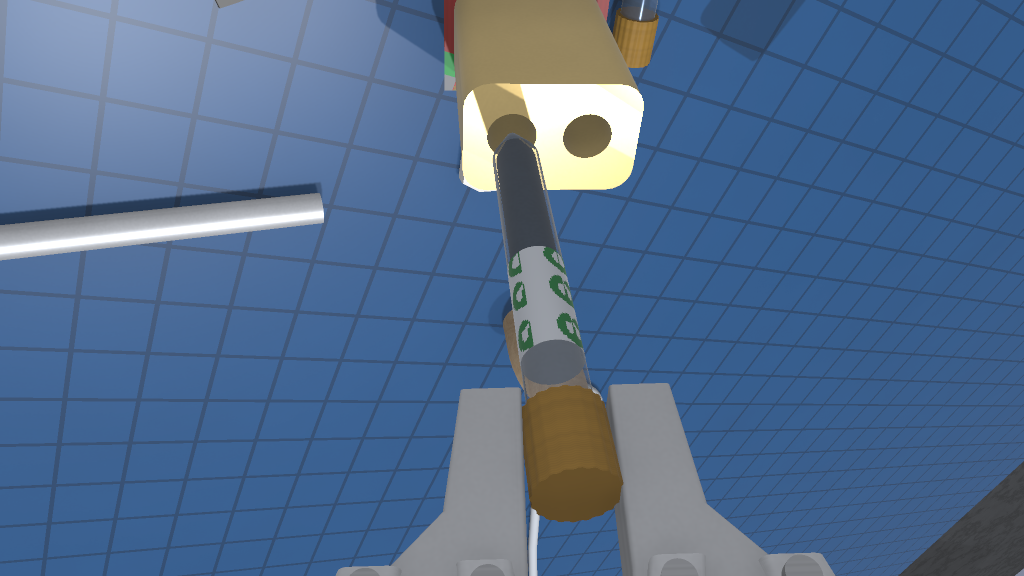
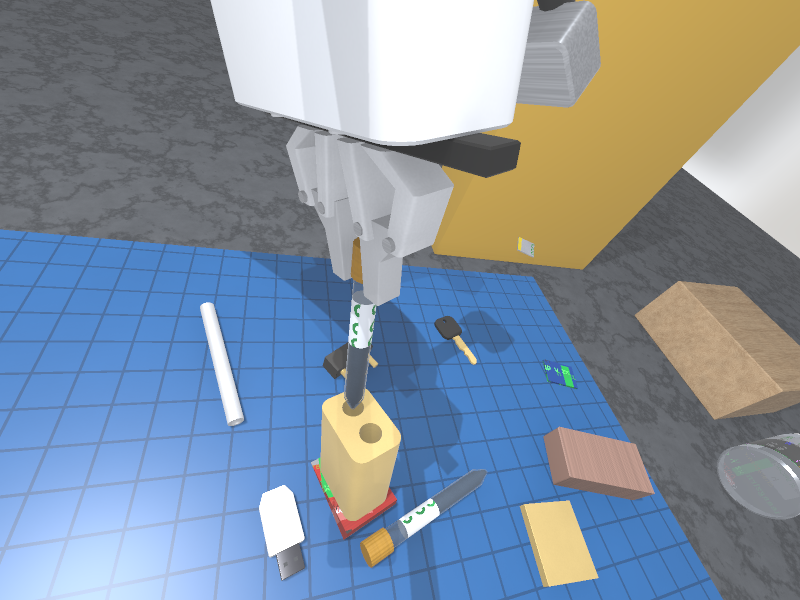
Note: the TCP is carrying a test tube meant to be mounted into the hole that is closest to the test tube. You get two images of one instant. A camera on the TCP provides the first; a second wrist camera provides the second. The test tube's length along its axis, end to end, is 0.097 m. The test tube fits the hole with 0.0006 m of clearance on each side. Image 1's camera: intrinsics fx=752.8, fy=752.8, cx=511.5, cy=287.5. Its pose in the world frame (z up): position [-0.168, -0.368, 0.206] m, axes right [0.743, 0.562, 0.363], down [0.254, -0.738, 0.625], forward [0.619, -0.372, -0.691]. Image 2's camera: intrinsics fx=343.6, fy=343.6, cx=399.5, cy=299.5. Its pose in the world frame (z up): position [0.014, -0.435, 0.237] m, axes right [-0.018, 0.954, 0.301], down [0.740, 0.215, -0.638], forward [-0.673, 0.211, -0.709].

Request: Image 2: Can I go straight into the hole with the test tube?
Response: Yes. It's lined up and straight, so push it straight in.
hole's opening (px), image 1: (511, 136)
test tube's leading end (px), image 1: (512, 137)
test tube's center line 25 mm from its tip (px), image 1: (523, 198)
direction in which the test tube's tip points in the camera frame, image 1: [-0.09, -0.66, 0.75]
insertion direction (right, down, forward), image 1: [-0.09, -0.66, 0.75]
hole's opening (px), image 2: (353, 407)
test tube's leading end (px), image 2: (352, 407)
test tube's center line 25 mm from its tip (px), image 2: (356, 375)
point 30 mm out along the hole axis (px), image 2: (357, 368)
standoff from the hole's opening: 0.2 mm
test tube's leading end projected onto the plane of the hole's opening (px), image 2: (352, 407)
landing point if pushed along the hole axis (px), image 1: (511, 137)
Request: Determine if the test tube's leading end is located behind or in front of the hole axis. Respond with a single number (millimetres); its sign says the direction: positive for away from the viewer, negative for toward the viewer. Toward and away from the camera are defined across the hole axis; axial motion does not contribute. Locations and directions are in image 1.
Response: 0.2
